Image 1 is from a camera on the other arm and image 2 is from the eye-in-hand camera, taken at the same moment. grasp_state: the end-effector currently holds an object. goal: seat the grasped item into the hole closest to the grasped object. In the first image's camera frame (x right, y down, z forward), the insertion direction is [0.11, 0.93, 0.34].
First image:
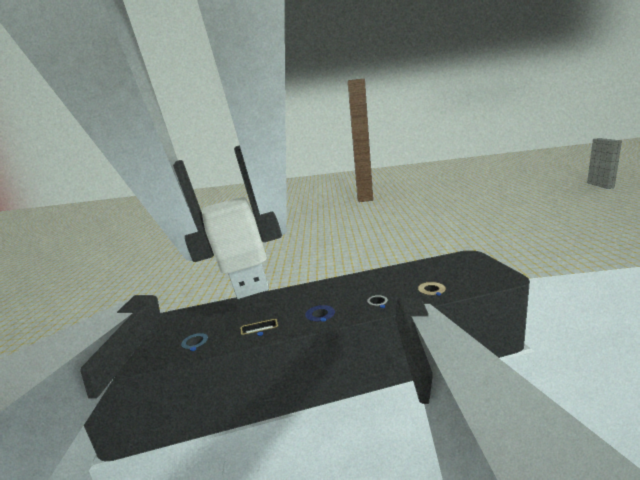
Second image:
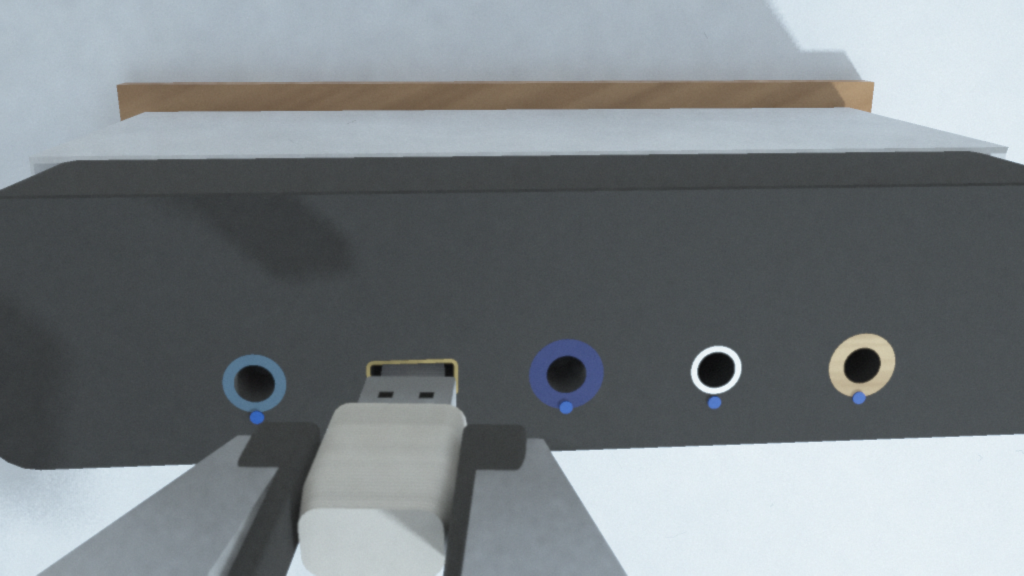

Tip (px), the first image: (253, 291)
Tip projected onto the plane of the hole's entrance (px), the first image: (259, 321)
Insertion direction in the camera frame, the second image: [-0.09, -0.29, 0.95]
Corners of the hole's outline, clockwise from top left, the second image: (369, 364), (454, 362), (454, 393), (371, 395)
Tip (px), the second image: (412, 390)
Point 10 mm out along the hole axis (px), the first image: (254, 302)
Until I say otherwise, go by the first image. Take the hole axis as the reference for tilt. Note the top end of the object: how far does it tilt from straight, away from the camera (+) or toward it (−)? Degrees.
-3°
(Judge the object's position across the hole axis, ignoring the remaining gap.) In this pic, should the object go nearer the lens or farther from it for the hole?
Nearer
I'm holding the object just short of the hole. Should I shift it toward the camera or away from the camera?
I should shift it toward the camera.
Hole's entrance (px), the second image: (412, 378)
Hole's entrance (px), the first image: (259, 326)
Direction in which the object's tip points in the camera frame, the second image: [0.02, -0.35, 0.94]
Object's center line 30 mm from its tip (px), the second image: (378, 519)
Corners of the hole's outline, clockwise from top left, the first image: (242, 326), (275, 319), (276, 326), (242, 334)
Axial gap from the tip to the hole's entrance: 13 mm
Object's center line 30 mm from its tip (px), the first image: (228, 217)
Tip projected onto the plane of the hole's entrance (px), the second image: (413, 356)
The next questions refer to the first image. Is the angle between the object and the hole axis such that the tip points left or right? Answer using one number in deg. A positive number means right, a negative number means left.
6
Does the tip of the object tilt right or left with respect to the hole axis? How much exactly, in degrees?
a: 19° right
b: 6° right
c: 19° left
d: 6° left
b
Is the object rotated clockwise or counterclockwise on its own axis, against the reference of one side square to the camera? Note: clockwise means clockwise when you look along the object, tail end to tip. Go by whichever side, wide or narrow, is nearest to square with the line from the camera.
Clockwise
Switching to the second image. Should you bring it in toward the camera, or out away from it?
Out away from it
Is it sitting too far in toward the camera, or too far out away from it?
Too far in toward the camera
